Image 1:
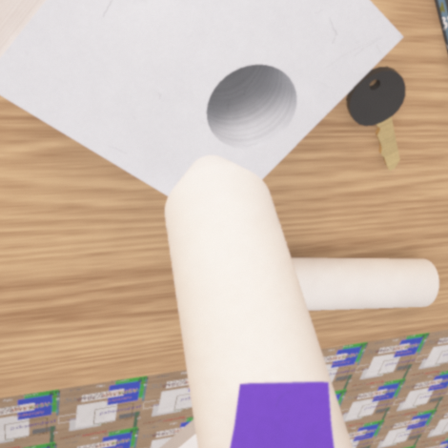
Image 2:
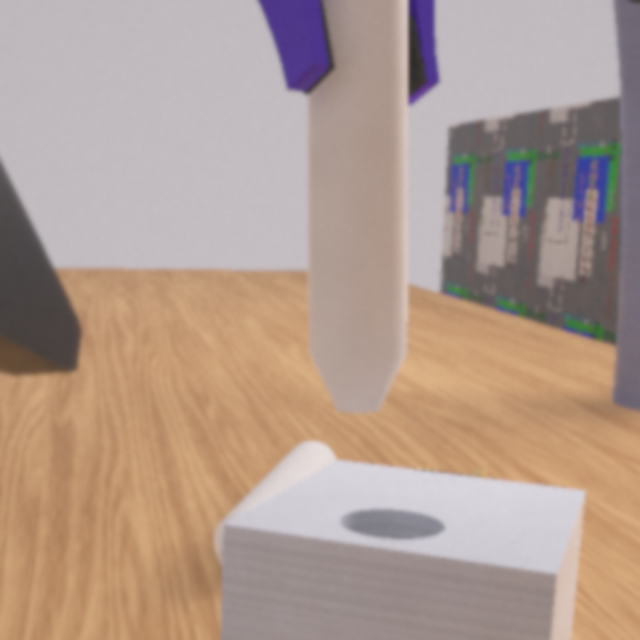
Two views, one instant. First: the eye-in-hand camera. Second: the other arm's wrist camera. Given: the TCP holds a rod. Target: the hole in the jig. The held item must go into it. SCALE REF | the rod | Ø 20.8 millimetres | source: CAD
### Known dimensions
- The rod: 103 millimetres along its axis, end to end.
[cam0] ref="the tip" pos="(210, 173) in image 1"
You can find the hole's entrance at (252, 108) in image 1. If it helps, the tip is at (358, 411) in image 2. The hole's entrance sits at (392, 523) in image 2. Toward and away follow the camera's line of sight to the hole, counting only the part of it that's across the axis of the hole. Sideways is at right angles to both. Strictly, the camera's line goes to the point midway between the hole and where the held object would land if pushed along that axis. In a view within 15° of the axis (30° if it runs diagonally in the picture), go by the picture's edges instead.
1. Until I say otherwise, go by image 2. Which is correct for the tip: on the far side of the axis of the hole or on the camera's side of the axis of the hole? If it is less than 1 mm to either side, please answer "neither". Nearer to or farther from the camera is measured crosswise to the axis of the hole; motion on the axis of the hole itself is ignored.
far side
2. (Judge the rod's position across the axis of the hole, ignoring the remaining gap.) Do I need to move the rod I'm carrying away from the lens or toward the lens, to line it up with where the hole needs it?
I need to move it toward the lens.
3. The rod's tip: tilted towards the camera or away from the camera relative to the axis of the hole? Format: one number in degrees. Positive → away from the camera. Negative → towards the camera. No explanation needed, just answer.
-6
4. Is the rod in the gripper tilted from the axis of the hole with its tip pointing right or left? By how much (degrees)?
right, 3°
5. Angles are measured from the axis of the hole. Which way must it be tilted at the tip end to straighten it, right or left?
left
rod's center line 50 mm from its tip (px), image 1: (252, 356)
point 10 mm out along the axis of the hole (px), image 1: (265, 130)
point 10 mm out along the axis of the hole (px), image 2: (395, 475)
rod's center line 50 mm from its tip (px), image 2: (357, 173)
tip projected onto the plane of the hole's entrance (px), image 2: (352, 504)
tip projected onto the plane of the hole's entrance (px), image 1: (187, 122)
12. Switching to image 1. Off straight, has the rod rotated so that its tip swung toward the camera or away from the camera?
Away from the camera
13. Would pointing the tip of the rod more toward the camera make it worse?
No
